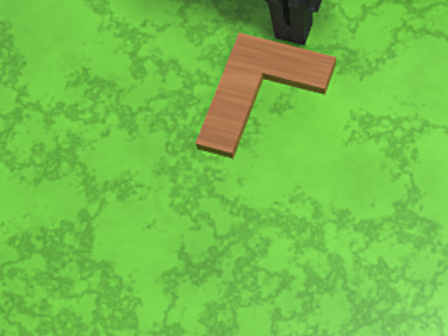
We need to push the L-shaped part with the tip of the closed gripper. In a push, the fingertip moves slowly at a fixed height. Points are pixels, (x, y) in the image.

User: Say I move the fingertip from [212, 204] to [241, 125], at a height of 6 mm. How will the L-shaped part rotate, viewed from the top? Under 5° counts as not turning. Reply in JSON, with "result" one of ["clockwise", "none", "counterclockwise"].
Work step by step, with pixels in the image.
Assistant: In the image, it goes mostly up.
The center of mass is at [257, 85].
The push's line passes through the center of mass.
Pushing up, through the center of mass, slides it with almost no turn.
Answer: {"result": "none"}
